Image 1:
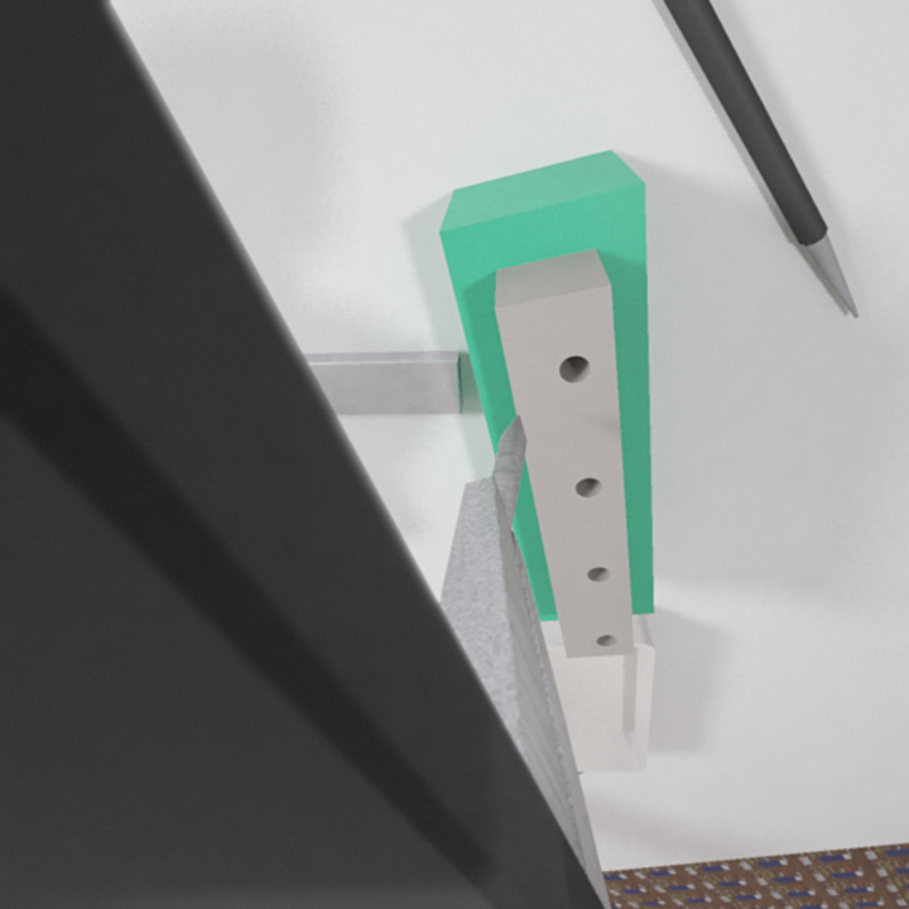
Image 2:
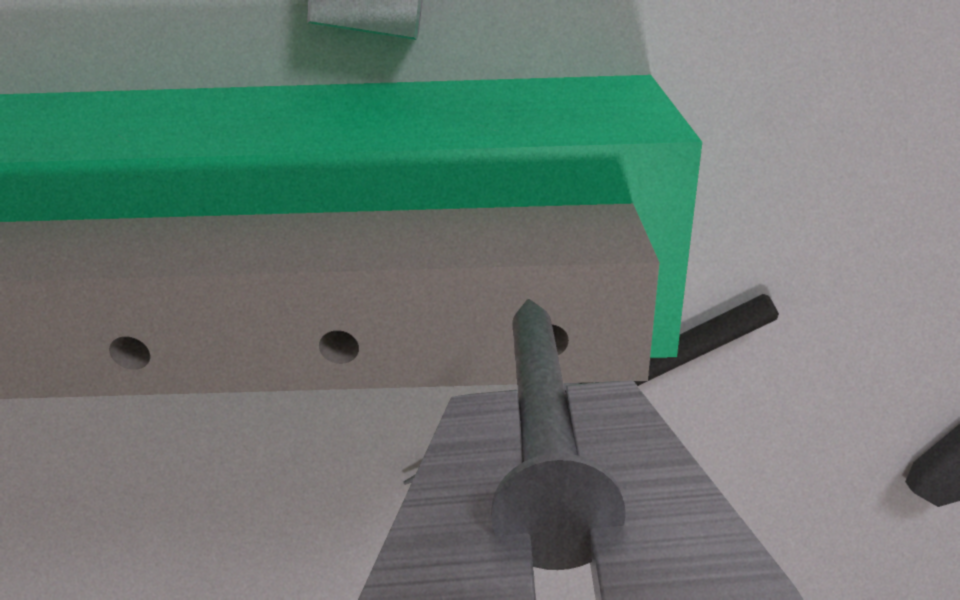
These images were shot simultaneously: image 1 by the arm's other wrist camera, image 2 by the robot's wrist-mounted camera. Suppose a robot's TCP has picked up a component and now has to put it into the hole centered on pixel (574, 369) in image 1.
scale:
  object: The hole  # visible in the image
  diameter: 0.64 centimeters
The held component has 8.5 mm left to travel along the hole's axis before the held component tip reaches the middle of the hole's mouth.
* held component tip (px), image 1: (518, 416)
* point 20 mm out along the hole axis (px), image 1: (586, 424)
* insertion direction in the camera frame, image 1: [0.08, -0.62, 0.78]
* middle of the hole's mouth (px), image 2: (548, 341)
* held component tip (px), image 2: (528, 301)
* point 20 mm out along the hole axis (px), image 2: (561, 422)
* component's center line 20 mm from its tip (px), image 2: (537, 365)
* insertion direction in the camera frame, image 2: [-0.01, -0.51, 0.86]
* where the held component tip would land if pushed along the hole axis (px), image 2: (525, 272)
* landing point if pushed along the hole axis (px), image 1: (517, 394)
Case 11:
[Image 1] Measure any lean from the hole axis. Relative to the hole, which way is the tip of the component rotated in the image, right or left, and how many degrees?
Right, 8.2 degrees
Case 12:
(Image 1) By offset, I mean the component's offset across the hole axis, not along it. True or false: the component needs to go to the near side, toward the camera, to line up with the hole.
True
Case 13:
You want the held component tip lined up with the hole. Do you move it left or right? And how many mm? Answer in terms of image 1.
12.3 mm right
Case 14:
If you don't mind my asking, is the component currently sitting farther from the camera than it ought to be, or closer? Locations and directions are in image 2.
closer
